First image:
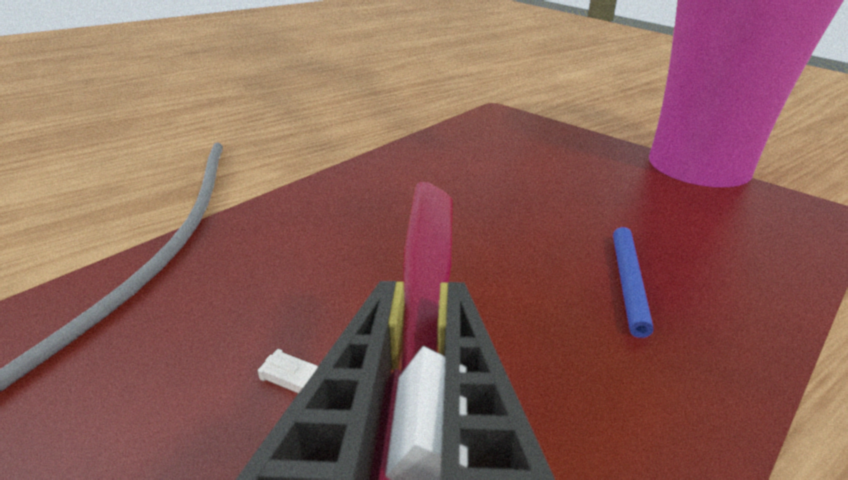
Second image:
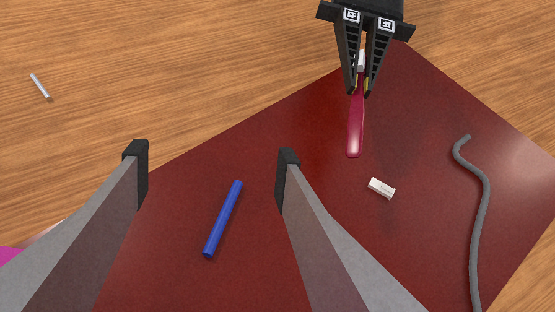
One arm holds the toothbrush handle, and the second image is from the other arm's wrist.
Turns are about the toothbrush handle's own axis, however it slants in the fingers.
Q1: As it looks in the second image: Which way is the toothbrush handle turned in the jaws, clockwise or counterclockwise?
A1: Counterclockwise

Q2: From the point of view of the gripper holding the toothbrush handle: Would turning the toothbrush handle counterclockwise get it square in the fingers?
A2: Yes

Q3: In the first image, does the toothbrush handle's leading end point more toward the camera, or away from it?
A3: Away

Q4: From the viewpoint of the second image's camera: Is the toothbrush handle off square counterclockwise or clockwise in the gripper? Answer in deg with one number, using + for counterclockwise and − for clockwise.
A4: 31

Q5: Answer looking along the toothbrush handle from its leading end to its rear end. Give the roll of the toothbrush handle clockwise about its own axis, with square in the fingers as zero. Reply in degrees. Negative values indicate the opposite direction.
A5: -31
